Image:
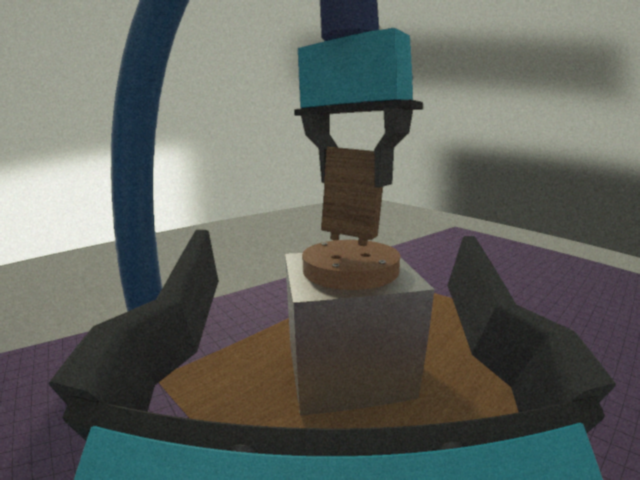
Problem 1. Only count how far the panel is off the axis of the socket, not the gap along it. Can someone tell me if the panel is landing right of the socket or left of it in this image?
It's landing left of it.
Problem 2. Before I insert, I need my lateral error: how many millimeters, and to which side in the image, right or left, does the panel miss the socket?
2.4 mm, left
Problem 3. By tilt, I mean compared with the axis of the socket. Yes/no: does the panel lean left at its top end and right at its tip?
no
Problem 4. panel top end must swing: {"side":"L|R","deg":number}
{"side":"L","deg":5}
